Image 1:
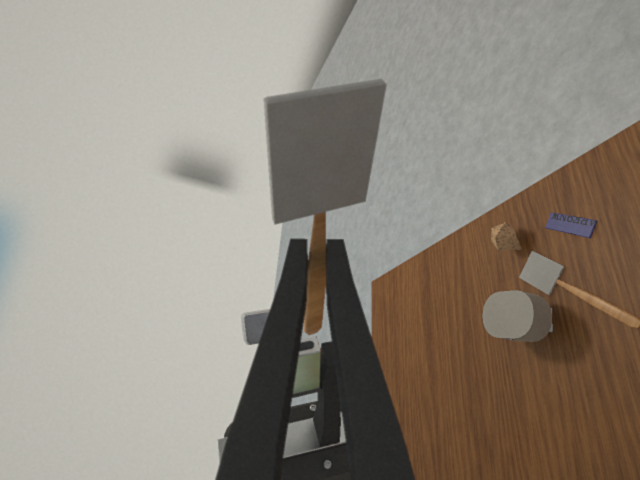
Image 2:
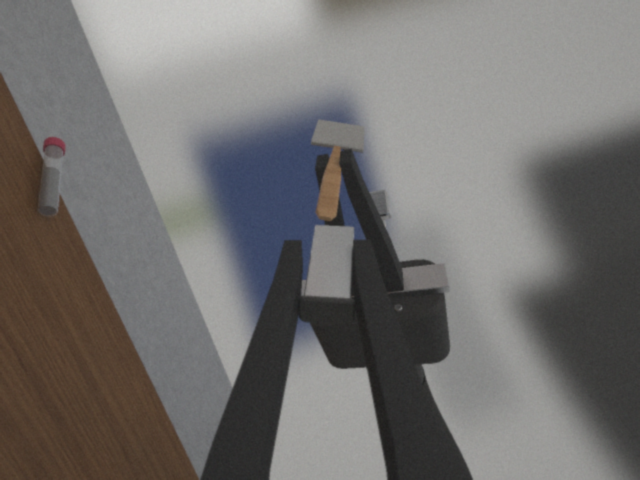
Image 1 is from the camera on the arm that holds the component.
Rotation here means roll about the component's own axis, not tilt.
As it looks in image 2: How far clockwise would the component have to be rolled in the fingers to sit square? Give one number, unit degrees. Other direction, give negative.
-22

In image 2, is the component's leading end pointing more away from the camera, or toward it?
toward
